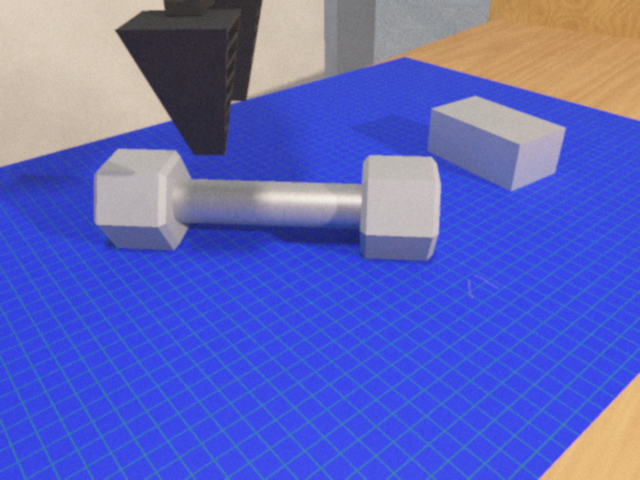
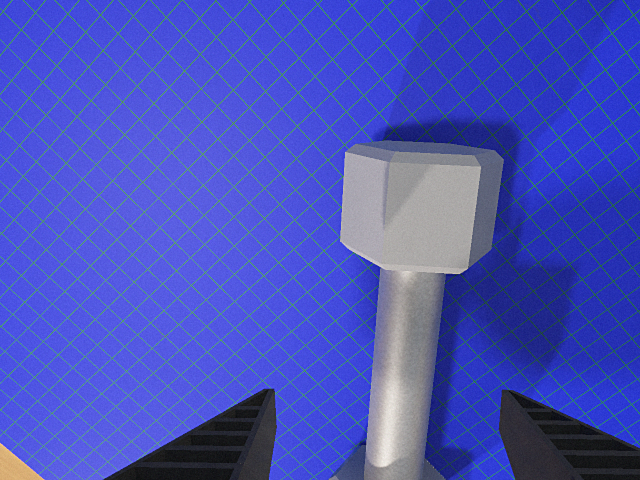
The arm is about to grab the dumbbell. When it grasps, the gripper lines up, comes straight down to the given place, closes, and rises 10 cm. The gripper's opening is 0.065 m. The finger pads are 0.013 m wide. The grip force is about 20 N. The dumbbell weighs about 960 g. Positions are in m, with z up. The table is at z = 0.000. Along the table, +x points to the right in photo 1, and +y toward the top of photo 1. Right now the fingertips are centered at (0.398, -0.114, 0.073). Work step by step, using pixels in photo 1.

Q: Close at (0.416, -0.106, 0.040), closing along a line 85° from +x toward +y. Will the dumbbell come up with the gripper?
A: Open fingertips: (256, 209) and (276, 152)
Their height above the table: 0.040 m
Way in: clear.
Between the pads: nothing. They close 0.004 m short of it.
Answer: No.
